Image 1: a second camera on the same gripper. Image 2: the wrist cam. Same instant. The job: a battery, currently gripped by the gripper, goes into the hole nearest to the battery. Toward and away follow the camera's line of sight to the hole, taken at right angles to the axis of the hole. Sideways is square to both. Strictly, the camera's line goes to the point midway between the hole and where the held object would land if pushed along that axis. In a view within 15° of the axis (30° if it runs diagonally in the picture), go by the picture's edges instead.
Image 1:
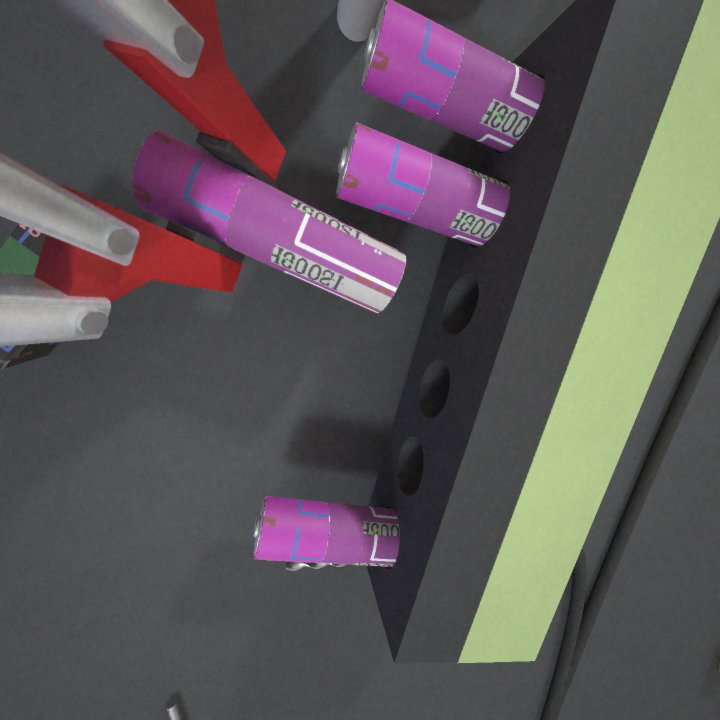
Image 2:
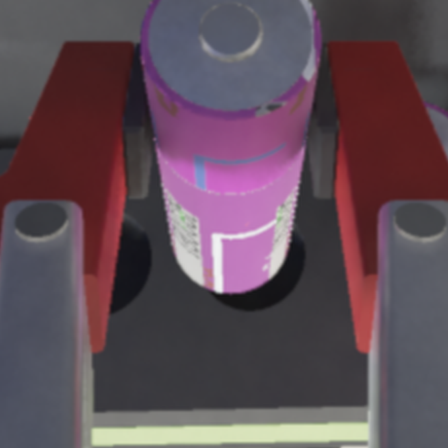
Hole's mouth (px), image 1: [458, 305]
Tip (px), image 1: [390, 284]
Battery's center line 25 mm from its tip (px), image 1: [309, 245]
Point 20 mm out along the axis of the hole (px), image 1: [401, 288]
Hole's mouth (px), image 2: [251, 255]
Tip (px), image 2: [230, 234]
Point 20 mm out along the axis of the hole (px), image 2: [234, 222]
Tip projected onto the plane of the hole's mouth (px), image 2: [252, 273]
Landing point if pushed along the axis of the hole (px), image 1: [464, 305]
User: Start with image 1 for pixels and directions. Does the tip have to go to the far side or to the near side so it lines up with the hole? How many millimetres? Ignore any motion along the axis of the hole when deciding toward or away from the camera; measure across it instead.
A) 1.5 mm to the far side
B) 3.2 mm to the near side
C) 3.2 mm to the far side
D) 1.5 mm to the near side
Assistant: C
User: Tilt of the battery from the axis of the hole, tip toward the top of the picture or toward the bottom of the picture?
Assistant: Down
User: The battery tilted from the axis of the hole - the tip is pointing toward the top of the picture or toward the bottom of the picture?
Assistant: Down
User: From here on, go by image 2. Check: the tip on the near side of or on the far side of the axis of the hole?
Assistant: Near side
